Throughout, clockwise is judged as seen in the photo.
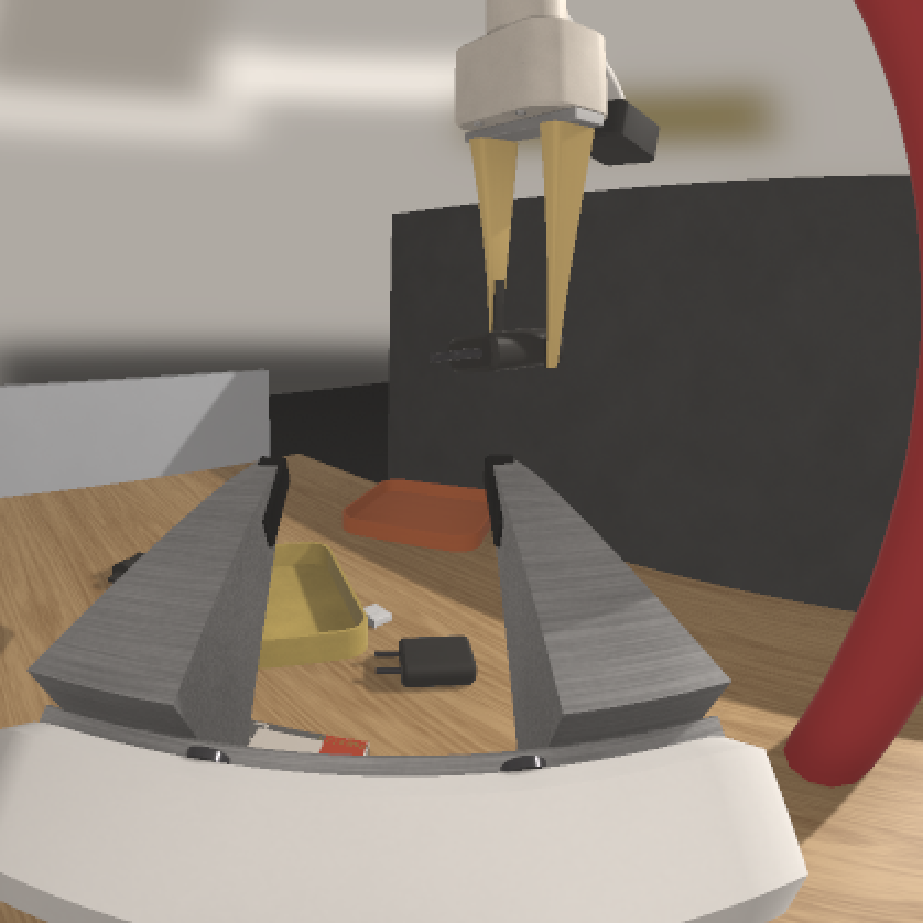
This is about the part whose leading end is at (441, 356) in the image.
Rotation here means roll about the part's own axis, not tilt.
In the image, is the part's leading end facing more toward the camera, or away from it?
Toward

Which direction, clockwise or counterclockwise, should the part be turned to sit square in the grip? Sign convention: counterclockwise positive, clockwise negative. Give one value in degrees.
-14
